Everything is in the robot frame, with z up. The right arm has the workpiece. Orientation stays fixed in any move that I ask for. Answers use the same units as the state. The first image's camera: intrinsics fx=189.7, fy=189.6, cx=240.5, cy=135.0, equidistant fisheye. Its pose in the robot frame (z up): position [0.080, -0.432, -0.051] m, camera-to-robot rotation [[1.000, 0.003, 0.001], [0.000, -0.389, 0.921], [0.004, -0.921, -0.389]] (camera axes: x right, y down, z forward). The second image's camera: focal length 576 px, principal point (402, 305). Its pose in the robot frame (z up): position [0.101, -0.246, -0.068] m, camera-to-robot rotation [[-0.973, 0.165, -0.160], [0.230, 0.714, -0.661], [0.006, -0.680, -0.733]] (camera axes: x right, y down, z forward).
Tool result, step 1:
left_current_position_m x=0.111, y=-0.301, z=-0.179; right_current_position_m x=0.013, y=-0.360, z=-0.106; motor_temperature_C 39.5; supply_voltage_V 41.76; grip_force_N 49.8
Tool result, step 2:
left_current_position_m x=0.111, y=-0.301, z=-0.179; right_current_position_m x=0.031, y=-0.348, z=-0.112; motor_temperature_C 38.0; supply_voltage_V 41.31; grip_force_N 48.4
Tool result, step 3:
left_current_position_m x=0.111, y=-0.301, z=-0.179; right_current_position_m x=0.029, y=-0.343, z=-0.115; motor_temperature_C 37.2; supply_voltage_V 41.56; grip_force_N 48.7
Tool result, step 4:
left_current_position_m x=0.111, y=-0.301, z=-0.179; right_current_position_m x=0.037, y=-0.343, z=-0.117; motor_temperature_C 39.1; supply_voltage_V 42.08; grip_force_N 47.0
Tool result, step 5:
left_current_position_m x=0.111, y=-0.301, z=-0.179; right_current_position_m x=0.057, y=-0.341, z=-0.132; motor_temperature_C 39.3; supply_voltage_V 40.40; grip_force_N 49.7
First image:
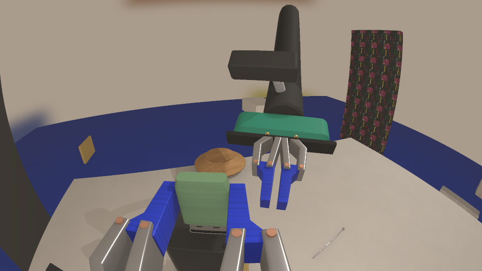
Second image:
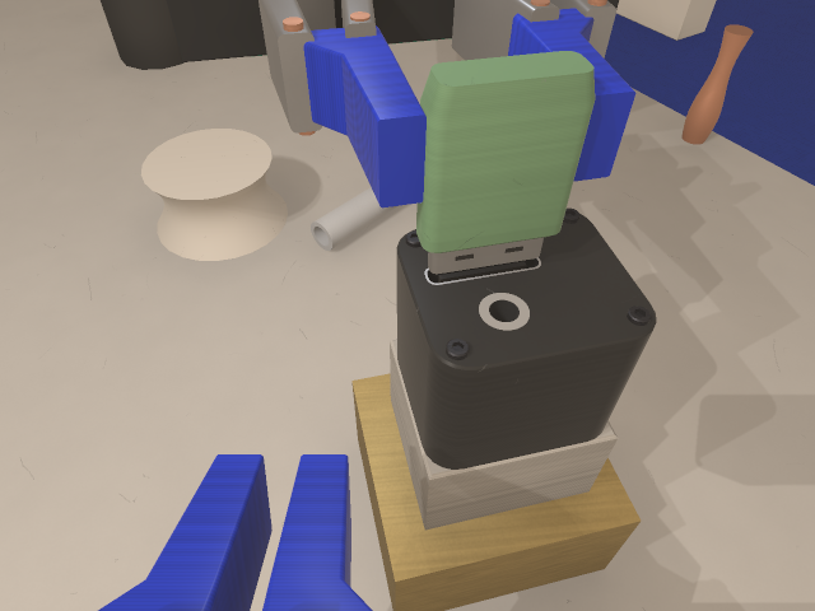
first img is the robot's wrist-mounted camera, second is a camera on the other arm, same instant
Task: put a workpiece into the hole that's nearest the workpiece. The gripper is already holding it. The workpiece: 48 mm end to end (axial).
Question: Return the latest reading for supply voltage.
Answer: 40.40 V
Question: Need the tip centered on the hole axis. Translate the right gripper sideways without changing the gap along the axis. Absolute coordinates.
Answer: x=0.057, y=-0.341, z=-0.132
